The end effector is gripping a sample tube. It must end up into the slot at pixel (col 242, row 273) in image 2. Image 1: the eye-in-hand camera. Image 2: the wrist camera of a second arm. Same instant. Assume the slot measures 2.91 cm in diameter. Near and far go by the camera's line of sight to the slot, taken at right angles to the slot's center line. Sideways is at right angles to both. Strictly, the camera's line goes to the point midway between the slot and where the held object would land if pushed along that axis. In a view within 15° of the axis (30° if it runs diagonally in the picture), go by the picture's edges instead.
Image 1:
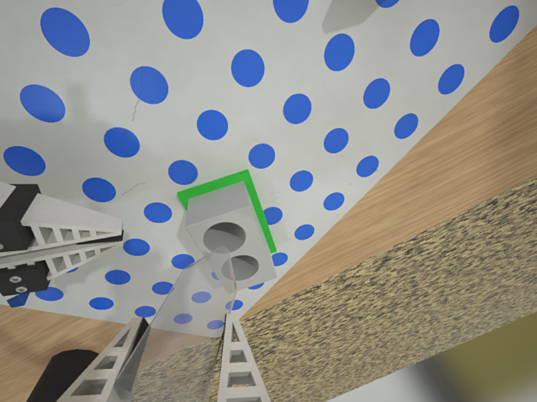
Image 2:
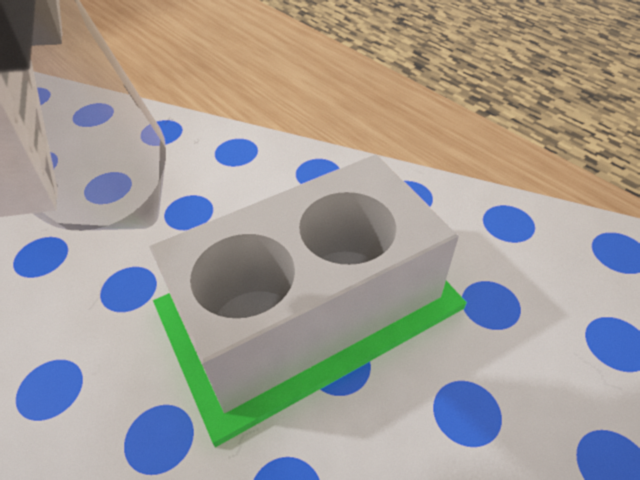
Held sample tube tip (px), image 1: (223,251)
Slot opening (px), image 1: (224,238)
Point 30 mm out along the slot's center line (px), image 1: (227,273)
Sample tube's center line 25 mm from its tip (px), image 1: (207,287)
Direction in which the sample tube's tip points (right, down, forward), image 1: [0.12, -0.45, 0.89]
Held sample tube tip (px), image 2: (144,215)
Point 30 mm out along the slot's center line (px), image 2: (224,196)
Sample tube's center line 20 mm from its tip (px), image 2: (103,172)
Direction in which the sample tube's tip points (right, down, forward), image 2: [0.05, 0.35, 0.93]
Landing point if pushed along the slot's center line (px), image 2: (176,289)
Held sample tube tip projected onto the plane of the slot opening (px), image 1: (221,217)

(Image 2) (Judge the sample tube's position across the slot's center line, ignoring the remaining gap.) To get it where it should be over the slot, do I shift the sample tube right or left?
right

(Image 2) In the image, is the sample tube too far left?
Yes

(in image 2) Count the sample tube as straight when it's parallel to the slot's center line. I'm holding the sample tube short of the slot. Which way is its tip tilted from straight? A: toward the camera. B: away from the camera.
B

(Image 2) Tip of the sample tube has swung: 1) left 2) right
2

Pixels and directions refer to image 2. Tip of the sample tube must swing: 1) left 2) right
1

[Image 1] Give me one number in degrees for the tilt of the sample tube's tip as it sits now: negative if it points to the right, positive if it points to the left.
-19°

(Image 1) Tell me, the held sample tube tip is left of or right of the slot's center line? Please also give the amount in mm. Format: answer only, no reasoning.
1.4 mm left

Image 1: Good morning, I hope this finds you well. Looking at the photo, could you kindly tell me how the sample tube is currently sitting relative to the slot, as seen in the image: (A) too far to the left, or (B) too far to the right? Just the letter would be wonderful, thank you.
A
